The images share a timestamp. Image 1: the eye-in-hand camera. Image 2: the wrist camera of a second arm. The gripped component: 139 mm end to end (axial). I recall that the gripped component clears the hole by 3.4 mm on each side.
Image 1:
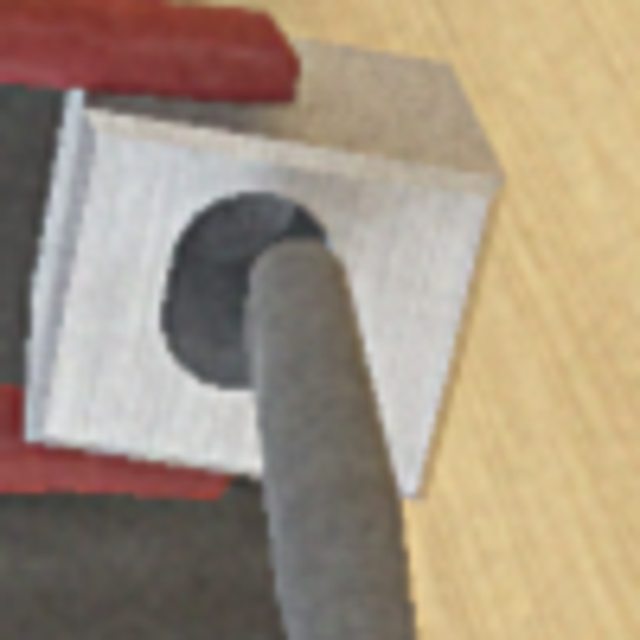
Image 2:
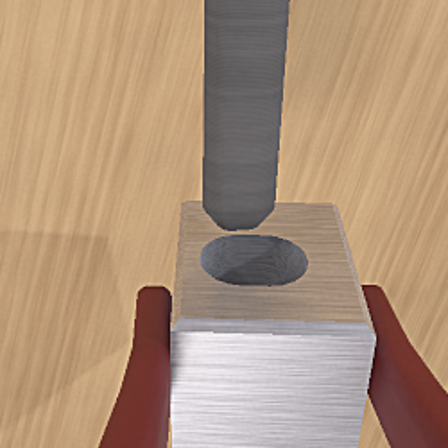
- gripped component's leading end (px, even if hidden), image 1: [294, 293]
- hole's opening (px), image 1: [247, 293]
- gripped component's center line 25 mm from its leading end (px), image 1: [314, 406]
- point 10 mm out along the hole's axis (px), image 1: [254, 334]
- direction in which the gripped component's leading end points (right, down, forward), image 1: [0.02, -0.37, 0.93]
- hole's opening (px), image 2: [253, 259]
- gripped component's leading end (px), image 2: [237, 222]
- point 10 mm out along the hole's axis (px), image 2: [255, 214]
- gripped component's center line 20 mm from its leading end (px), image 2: [241, 127]
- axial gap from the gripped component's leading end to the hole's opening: 6.0 mm
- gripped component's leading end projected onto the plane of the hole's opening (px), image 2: [236, 248]
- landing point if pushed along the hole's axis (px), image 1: [289, 269]

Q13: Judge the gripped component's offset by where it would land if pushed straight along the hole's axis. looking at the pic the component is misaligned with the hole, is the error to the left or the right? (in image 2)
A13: to the left

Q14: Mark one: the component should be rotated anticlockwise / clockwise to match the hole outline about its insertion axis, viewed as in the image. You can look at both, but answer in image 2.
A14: clockwise

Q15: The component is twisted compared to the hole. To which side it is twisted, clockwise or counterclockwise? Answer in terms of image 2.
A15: Counterclockwise

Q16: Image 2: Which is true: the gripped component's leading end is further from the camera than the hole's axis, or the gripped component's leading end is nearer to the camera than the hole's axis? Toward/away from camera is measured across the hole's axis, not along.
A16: further

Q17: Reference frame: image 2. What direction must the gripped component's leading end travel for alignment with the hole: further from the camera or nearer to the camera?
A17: nearer

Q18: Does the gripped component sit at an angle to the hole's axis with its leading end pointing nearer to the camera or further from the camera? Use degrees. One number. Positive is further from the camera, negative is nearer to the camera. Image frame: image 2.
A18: 1

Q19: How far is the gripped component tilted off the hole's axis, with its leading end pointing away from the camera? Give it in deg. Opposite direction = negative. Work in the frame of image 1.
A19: 0
